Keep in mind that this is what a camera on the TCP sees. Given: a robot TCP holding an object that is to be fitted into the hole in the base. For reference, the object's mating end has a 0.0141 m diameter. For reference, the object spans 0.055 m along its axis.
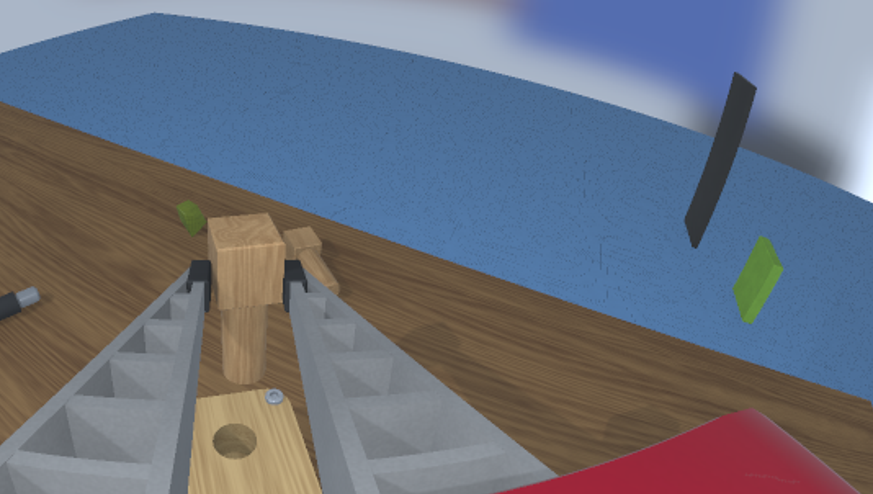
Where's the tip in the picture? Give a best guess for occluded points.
x=244, y=372

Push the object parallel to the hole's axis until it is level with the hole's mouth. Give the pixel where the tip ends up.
x=243, y=418

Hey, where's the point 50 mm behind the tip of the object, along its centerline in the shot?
x=244, y=244

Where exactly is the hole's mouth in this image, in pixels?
x=234, y=440

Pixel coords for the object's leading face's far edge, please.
x=243, y=360

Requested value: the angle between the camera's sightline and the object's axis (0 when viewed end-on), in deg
45°

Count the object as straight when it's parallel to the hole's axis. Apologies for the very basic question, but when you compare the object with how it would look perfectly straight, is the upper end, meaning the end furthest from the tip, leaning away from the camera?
Yes

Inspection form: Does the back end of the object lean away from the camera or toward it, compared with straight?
The back end leans 5° away from the camera.

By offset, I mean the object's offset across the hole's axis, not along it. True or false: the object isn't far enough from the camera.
False

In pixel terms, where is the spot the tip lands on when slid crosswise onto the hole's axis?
x=234, y=396

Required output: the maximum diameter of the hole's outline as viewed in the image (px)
44 px

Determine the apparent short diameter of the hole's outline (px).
36 px

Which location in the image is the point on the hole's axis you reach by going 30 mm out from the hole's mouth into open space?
x=234, y=392

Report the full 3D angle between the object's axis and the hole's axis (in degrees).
5°
